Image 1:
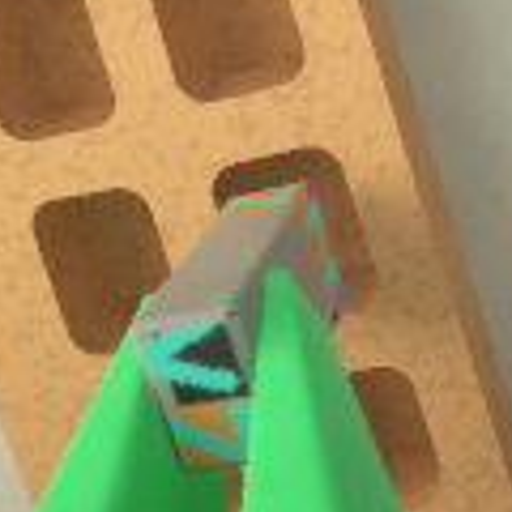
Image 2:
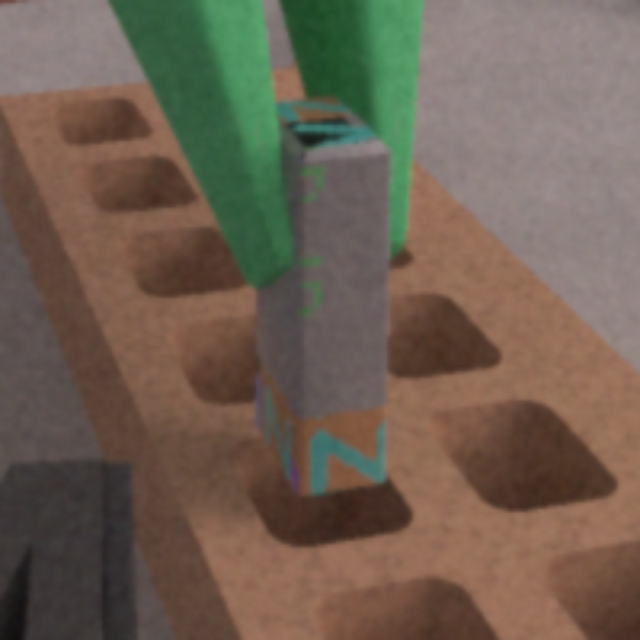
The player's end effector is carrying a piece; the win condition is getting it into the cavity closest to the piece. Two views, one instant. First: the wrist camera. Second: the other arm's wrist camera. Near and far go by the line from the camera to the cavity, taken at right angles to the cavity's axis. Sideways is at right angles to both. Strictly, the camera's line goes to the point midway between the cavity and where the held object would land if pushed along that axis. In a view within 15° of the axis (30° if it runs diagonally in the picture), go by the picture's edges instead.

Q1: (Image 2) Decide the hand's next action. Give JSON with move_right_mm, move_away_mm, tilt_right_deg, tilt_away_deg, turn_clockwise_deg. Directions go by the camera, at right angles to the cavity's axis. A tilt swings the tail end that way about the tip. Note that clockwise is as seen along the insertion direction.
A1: {"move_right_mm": 0.0, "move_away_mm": 0.0, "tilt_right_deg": 0, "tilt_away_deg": 0, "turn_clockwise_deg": 0}
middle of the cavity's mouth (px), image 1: (295, 239)
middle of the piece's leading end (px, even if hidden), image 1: (290, 248)
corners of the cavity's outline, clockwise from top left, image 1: (203, 170), (333, 139), (387, 305), (257, 332)
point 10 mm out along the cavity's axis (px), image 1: (278, 269)
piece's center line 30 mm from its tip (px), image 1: (229, 354)
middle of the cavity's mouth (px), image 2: (318, 483)
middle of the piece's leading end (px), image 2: (318, 458)
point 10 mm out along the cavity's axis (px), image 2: (318, 402)
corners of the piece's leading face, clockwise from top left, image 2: (263, 431), (332, 420), (376, 487), (303, 498)
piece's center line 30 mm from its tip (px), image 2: (320, 204)
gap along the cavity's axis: 3 mm
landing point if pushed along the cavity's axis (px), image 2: (318, 483)
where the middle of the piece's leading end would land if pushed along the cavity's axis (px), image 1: (295, 239)

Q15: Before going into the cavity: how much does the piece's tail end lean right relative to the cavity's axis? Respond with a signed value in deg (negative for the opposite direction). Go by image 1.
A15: 0

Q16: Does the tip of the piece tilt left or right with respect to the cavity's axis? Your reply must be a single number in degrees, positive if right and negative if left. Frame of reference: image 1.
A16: 0
